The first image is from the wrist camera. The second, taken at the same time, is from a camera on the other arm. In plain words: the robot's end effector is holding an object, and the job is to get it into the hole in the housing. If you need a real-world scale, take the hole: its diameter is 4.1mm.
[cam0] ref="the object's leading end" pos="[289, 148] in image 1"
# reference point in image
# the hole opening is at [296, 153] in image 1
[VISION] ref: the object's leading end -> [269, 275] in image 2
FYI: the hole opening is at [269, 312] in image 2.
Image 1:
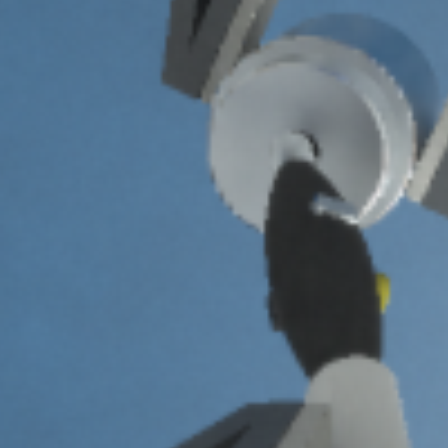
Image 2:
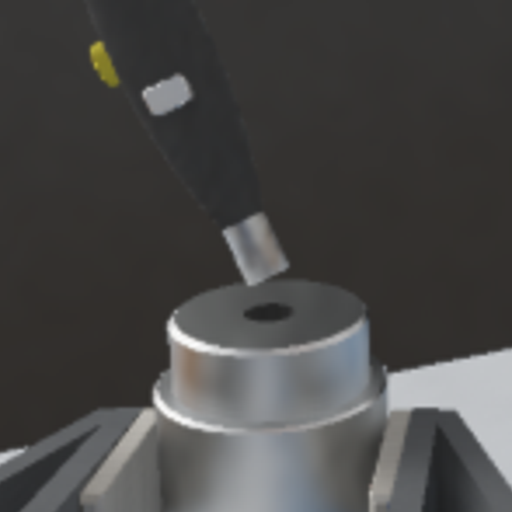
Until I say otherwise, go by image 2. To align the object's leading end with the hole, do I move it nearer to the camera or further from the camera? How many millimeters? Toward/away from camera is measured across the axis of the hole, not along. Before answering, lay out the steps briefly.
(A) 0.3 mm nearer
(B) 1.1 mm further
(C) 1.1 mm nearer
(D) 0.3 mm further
Image 2: tip at [269, 275], hole at [269, 312]
Image 1: tip at [289, 148], hole at [296, 153]
Let g be the gap along the axis, d the offset away from image 2's camera, and s the offset to the right in image 2
s ≈ 0.1 mm
In image 2 it looks 3.0 mm out along the axis: 0.93 g + 0.36 d = 3.0
In image 1 it looks 0.2 mm out along the axis: 0.28 g + 0.82 d + 0.5 s = 0.2
Solving: g = 3.6 mm, d = -1.1 mm
Final answer: B
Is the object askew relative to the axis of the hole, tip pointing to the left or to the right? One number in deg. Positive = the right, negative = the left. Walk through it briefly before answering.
Tip at [269, 275]
20 mm back along its center line: [162, 51]
If it were straight, that would be at [258, 33]
The difference has a component of 99.0 px to the left
At about 12.91 px/mm, that's 99.0 / 12.91 = 7.7 mm
Its rear end leans asin(7.7 / 20) = 23° that way, so its tip points to the right
Final answer: 23
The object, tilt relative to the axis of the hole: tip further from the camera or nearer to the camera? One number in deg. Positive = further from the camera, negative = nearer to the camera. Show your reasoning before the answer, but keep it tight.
If it were straight, the object would be seen about 70° from end-on
It's seen about 85° from end-on
Its rear end leans 85 - 70 = 15° further from the camera, so its tip points nearer to the camera
Final answer: -15
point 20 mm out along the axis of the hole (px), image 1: [242, 203]
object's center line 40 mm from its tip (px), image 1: [361, 433]
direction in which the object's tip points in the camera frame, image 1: [-0.30, -0.47, 0.83]
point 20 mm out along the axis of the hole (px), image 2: [258, 76]
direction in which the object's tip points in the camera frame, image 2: [0.42, 0.91, 0.07]
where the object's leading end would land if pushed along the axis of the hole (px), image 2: [271, 317]
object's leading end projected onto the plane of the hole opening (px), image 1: [298, 140]
